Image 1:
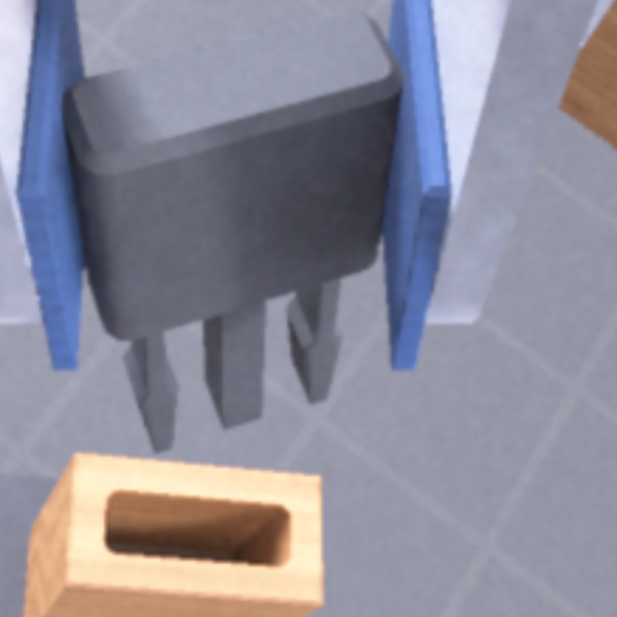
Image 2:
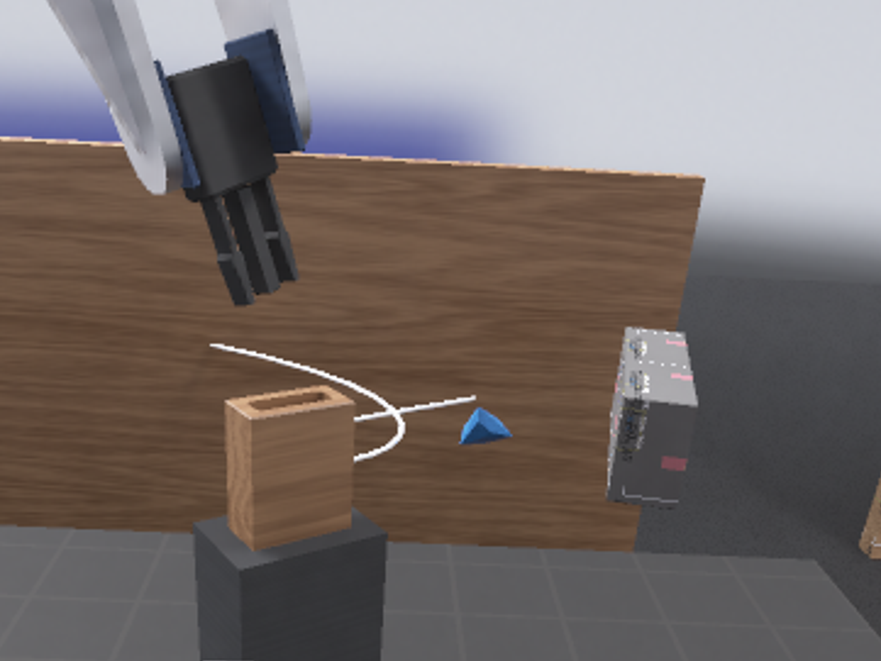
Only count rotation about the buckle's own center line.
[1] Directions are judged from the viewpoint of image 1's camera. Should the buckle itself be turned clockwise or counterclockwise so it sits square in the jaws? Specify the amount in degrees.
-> clockwise, 19.2°

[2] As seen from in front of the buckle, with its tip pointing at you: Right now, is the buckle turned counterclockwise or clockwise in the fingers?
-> clockwise

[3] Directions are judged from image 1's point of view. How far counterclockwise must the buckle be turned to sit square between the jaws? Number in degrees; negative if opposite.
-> -19.2
